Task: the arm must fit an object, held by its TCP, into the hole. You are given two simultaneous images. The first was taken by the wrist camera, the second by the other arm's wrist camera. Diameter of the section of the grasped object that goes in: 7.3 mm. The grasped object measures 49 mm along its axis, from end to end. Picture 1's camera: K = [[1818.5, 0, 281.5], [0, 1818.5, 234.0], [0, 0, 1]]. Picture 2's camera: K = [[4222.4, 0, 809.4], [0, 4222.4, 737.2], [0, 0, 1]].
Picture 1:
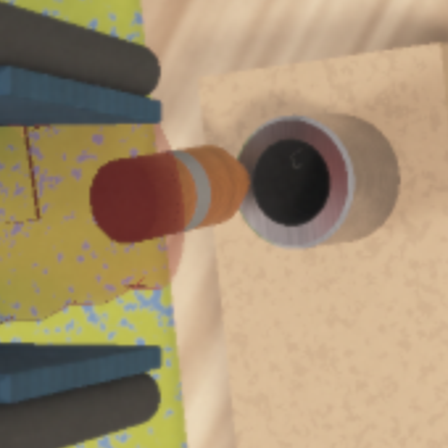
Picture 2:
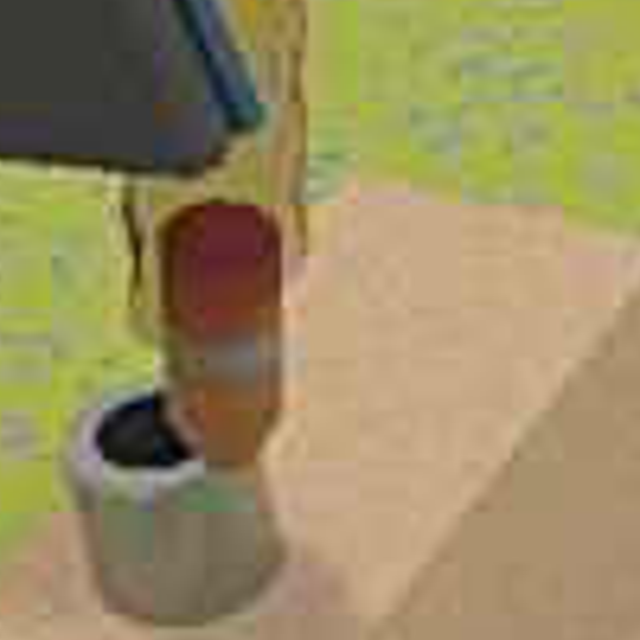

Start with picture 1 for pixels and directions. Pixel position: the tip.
(233, 180)

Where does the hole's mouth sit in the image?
(290, 182)

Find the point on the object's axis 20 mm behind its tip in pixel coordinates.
(96, 206)

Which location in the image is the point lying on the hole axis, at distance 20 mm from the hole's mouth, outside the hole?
(183, 191)

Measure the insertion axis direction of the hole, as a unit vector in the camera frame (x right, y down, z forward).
[0.44, -0.06, 0.90]

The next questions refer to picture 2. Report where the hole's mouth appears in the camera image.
(157, 430)

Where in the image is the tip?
(227, 452)

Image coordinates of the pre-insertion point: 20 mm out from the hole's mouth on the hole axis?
(95, 168)

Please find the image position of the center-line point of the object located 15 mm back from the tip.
(220, 256)

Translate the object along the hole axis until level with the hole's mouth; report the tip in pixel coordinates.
(228, 457)

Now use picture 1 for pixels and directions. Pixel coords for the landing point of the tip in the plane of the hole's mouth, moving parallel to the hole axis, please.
(235, 180)

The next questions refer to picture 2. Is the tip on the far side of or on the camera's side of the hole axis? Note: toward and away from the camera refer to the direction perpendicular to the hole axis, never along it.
Camera's side

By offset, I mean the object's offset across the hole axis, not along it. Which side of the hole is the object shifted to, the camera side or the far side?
The camera side, 4.2 mm.

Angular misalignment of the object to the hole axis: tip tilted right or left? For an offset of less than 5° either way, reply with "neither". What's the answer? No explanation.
Left
